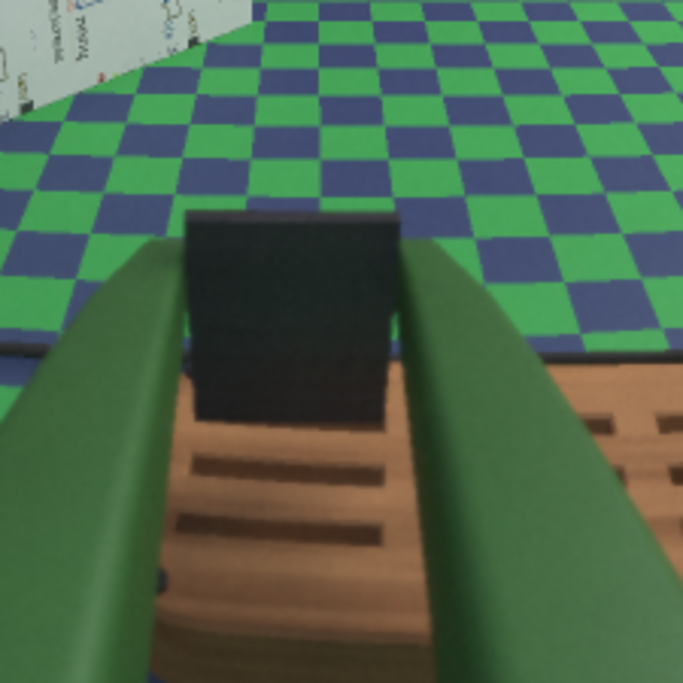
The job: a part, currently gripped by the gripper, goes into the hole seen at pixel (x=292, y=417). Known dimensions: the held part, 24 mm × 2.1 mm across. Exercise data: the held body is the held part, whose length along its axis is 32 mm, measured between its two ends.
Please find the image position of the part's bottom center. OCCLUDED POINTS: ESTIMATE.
(289, 419)
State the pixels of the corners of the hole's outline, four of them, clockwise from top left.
(203, 402), (383, 413), (383, 430), (199, 419)
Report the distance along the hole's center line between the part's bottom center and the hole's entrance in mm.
8.8 mm
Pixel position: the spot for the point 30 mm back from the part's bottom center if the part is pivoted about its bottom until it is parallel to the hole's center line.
(288, 229)
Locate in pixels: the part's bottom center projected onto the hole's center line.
(291, 371)
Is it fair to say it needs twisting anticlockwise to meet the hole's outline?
No
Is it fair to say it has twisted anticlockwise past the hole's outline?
Yes
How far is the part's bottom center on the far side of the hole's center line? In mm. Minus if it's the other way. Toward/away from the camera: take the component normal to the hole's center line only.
-9.1
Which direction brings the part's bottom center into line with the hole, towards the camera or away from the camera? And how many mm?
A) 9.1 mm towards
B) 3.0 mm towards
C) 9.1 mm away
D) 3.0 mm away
C
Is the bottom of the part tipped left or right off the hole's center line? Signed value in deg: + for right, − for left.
-0.8
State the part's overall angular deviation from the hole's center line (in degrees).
0.8°
